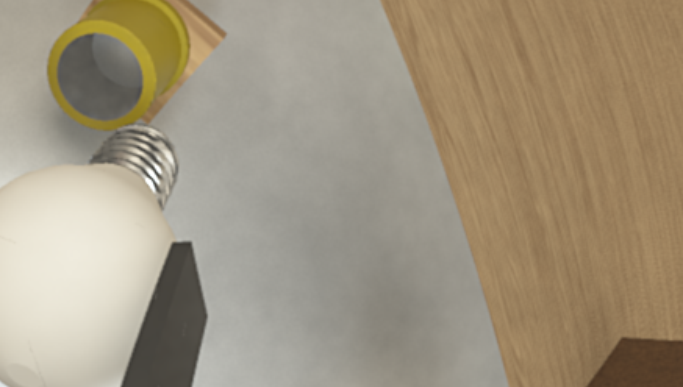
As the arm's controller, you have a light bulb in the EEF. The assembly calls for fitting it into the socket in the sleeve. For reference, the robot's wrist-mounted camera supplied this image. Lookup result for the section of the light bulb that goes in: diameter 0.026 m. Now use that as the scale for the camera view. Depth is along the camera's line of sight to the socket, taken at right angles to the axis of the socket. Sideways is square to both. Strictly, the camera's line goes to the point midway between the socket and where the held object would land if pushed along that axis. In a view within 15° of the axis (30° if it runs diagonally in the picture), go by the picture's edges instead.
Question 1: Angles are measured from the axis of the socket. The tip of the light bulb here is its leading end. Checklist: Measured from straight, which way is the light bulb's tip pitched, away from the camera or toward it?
The tip is pitched 2.7° away from the camera.
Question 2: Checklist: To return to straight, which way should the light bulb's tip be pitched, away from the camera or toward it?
The tip should be pitched 2.7° toward the camera.
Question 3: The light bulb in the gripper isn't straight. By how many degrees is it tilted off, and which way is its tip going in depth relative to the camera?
2.7°, tip away from the camera
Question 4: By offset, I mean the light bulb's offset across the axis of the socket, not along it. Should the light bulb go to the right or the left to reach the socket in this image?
The left
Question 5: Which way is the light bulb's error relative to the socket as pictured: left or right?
Right
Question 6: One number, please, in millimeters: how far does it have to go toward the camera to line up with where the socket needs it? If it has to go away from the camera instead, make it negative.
+13 mm
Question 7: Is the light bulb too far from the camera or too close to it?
Too far from the camera, by 13 mm.
